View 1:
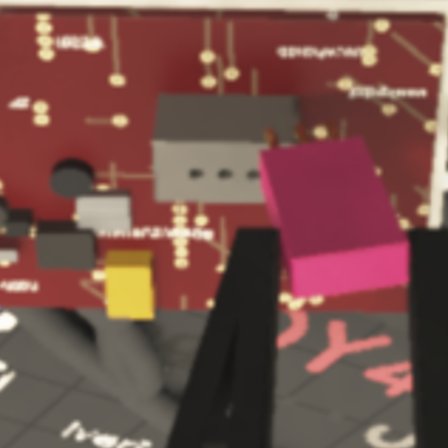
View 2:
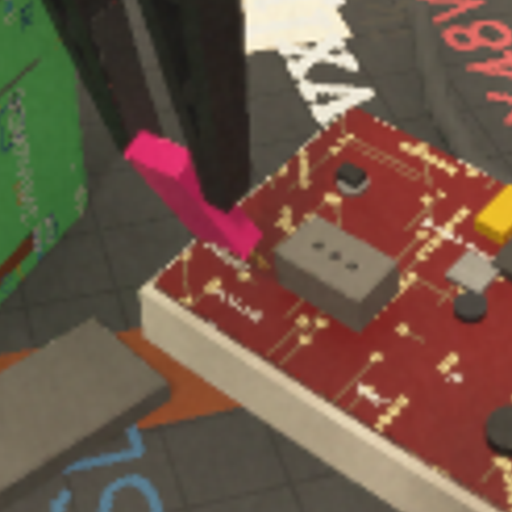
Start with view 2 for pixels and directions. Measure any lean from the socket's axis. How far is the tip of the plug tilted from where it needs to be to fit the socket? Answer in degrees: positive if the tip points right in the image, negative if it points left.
+20.7°
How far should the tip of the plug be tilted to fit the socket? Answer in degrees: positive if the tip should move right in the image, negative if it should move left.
-20.7°
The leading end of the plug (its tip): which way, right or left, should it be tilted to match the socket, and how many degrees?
Left, 20.7°
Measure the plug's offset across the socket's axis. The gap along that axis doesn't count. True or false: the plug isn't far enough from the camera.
True
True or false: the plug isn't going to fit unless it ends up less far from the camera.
False
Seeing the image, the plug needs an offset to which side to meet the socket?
The right
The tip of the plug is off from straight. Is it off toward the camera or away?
away
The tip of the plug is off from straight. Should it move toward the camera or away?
toward
